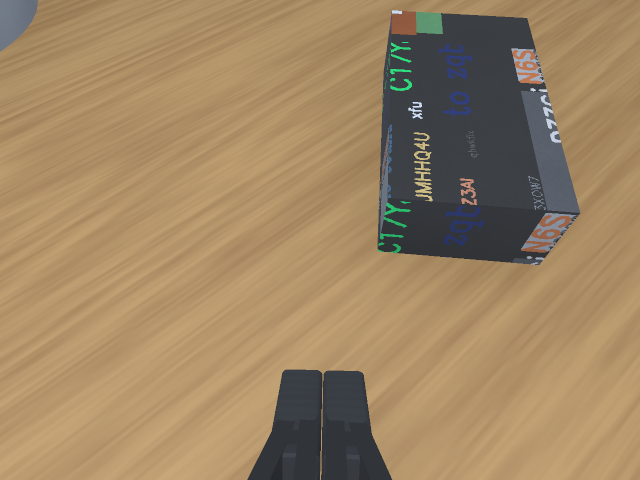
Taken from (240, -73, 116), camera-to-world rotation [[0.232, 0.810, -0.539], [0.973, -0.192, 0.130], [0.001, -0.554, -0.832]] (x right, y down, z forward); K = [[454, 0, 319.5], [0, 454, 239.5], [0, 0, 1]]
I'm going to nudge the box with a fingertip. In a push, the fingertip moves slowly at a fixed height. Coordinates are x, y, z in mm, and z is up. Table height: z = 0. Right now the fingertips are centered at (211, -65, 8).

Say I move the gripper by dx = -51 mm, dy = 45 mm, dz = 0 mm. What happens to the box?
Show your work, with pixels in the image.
The push goes from (322, 387) to (426, 189).
In the image, it goes mostly up.
The center of mass is at (458, 125). Projected to the push's height, it's at (454, 136).
The push's line passes through the center of mass.
Pushing up, through the center of mass, slides it with almost no turn.
Answer: It slides along with almost no turn.
